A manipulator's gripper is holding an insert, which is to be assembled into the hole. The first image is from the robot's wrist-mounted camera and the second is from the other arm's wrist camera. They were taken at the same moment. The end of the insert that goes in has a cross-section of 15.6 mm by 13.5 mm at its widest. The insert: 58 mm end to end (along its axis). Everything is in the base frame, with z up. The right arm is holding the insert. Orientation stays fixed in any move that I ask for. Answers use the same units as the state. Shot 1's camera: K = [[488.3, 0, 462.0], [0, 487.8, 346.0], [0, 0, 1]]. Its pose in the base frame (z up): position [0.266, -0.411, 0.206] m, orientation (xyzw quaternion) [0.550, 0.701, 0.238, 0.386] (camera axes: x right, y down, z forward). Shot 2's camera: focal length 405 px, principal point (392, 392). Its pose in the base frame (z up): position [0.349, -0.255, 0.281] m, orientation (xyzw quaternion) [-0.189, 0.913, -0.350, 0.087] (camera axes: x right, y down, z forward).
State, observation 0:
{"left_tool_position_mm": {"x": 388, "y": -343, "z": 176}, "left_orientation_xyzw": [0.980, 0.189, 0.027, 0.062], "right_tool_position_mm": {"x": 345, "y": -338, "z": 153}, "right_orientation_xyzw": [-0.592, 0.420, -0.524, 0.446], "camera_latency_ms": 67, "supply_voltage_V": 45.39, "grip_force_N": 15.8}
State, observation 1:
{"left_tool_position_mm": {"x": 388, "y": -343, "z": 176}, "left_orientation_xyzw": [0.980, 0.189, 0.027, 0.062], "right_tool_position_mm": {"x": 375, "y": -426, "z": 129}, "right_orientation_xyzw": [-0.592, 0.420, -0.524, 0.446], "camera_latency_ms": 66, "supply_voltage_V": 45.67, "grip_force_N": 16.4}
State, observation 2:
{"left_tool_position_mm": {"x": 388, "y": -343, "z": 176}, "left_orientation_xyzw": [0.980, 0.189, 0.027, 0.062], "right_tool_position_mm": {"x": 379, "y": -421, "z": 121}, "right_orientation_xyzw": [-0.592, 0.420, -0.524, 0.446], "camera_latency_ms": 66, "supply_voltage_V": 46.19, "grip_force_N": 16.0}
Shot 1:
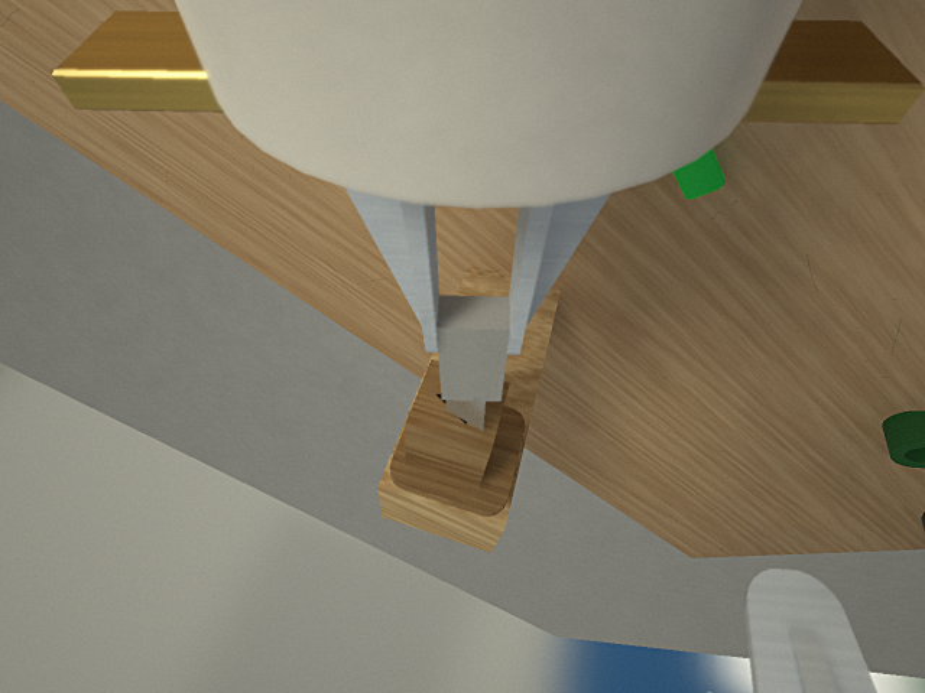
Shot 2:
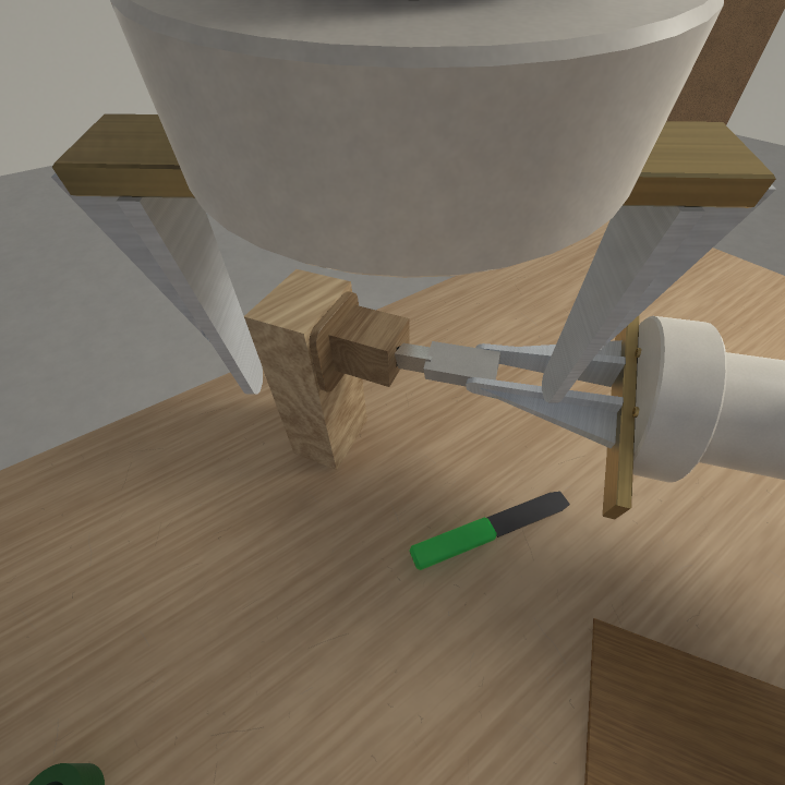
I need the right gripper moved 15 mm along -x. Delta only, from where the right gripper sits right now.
{"x": -15, "y": 0, "z": 0}
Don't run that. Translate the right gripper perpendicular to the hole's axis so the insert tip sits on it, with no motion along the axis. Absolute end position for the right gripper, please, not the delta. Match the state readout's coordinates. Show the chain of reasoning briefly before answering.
Now at {"x": 379, "y": -421, "z": 121}
Move by {"x": 0, "y": -5, "z": -3}
x: 379 + 0 = 379
y: -421 - 5 = -426
z: 121 - 3 = 118
Answer: {"x": 379, "y": -426, "z": 118}
